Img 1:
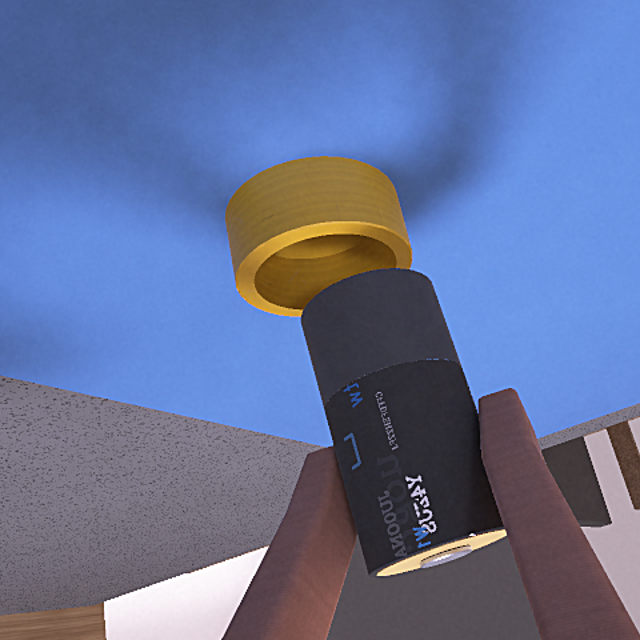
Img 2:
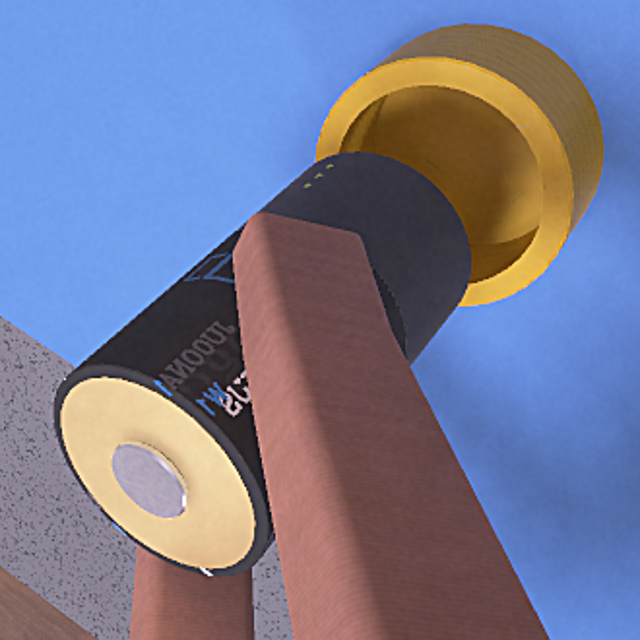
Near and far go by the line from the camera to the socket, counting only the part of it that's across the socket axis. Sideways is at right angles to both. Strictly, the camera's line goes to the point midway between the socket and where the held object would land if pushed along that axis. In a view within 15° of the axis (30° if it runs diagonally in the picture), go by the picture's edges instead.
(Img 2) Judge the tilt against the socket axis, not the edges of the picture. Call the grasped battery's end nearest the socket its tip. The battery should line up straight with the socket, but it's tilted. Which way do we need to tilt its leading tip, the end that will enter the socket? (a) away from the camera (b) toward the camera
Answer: a
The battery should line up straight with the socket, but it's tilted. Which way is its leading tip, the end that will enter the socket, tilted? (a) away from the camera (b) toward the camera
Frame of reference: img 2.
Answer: b
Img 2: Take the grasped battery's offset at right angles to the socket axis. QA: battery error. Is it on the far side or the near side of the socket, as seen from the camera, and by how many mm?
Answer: Far side, 8 mm
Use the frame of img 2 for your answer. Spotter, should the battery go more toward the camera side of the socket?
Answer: Yes
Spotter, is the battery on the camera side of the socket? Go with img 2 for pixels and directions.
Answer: No
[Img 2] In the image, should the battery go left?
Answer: No
